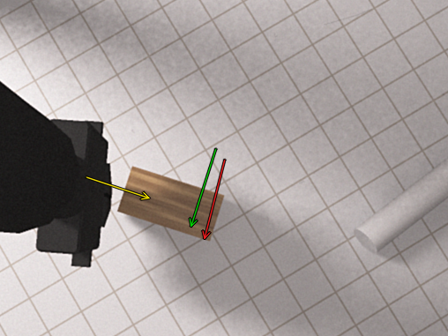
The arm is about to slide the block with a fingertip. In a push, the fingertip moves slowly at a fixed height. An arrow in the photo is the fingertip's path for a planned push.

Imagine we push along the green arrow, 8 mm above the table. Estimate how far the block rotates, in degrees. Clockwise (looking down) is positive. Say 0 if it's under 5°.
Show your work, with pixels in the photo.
The push goes from (215, 149) to (191, 226).
In the photo, it goes mostly down.
The center of mass is at (171, 204).
The push's line passes right of the center of mass.
Pushing down, right of the center of mass, turns it clockwise.
Answer: 50
